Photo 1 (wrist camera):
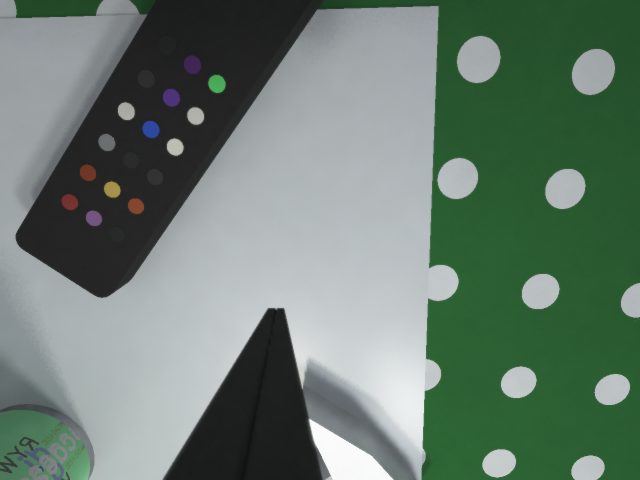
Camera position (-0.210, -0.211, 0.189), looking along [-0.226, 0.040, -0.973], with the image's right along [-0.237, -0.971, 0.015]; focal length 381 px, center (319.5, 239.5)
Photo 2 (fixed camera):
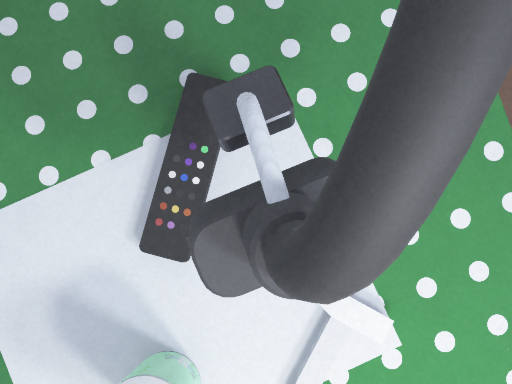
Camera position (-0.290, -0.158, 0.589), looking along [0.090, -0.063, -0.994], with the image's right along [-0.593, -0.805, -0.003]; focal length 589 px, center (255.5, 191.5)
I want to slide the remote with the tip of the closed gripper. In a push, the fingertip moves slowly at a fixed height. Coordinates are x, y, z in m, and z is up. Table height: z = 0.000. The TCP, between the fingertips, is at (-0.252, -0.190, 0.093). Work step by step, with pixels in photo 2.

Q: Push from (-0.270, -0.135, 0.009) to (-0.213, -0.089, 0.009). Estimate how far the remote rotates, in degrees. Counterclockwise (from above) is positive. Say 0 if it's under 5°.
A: Center of mass: (188, 167)
Path: (226, 254) to (154, 235)
Looking along the push, its line passes 0.073 m left of the center of mass.
Pushing on the left turns it clockwise.
Answer: -20
